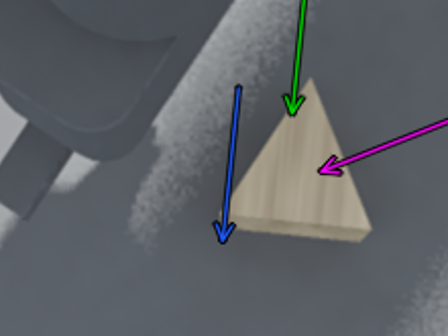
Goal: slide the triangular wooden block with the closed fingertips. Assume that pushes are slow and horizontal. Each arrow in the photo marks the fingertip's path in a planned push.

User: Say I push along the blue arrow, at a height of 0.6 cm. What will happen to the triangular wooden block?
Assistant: It slides, and turns counterclockwise by about 20° (seen from above).

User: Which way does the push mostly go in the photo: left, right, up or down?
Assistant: down

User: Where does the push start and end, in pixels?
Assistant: From [238, 87] to [222, 240]
